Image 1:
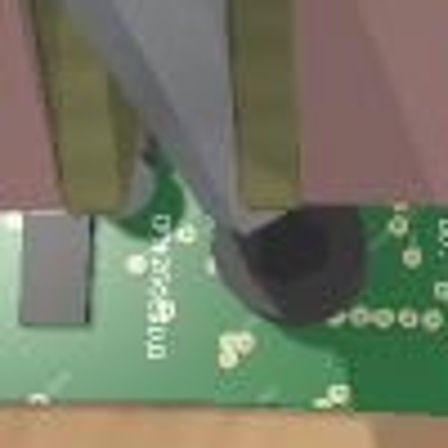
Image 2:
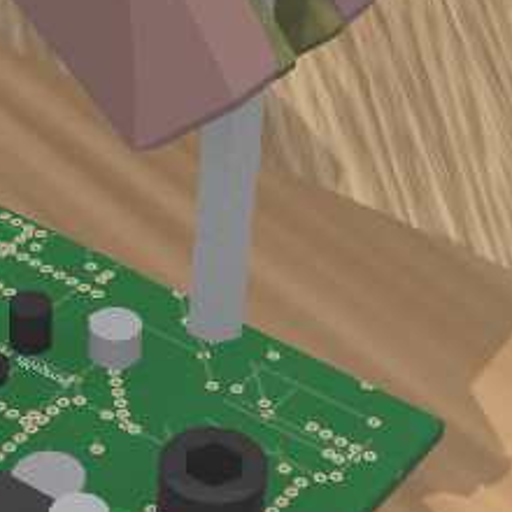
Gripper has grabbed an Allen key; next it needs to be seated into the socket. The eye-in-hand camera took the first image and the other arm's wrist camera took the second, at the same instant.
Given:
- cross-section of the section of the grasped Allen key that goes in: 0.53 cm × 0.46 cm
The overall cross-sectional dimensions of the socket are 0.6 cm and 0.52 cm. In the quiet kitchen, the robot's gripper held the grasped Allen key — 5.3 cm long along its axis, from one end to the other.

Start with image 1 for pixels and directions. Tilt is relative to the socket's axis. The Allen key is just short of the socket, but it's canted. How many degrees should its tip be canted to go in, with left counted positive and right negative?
-2°
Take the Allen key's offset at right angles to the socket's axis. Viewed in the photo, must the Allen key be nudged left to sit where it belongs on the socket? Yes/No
No
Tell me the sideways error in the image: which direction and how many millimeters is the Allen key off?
Left, 0.9 mm
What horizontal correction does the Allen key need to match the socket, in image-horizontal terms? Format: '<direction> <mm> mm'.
right 0.9 mm
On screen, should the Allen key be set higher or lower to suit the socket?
lower
